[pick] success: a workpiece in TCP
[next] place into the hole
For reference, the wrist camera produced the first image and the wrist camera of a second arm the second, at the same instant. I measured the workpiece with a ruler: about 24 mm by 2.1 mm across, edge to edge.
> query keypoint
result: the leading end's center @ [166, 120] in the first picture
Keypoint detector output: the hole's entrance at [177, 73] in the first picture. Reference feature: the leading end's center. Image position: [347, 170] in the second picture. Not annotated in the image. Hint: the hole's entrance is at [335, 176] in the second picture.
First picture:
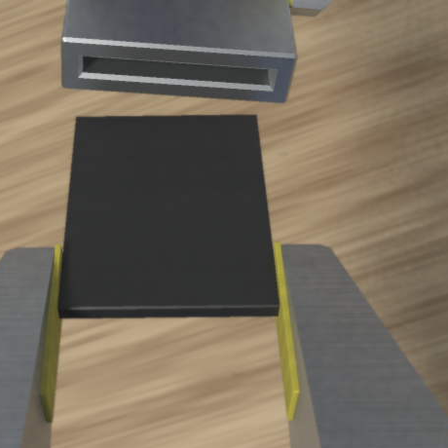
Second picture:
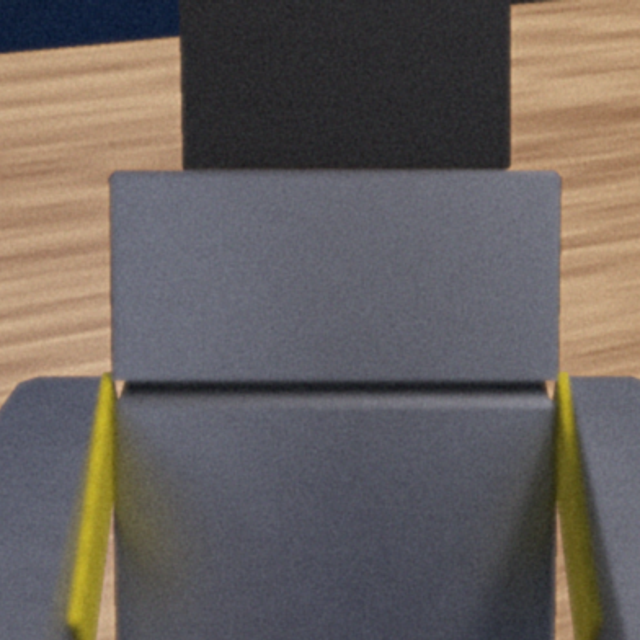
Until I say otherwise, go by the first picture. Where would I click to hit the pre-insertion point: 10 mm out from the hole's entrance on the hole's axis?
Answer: [178, 124]

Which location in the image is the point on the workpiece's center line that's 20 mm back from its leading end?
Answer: [167, 231]

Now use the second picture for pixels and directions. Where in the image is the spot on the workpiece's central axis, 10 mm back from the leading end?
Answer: [345, 31]

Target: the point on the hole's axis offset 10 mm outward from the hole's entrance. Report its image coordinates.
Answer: [335, 27]

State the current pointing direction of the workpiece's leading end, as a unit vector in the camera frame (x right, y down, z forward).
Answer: [0.01, 1.00, 0.08]

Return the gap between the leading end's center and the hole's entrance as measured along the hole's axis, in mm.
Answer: 1.1

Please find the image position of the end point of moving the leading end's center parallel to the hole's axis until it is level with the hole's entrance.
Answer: [347, 185]

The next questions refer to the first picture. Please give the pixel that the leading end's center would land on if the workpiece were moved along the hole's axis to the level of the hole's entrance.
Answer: [166, 115]

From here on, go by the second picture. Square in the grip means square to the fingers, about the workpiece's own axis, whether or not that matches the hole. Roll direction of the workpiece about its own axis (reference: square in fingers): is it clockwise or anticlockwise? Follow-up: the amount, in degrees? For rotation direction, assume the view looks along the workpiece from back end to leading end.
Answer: 0°

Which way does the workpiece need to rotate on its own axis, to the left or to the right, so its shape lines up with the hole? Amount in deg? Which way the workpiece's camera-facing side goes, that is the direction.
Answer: 5° left

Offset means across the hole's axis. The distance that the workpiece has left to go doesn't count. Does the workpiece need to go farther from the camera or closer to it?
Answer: Closer to the camera, by 6.9 mm.

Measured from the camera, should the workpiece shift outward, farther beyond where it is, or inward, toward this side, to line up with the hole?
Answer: Inward

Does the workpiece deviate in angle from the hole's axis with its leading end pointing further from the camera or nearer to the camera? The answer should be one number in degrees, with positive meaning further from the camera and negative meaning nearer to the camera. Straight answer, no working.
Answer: 0

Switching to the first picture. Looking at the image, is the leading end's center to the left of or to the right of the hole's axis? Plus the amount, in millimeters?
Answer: 1.5 mm left

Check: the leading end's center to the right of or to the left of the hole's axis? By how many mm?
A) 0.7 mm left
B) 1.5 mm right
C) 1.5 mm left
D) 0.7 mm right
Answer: C

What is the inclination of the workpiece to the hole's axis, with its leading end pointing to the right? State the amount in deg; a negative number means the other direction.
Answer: -1
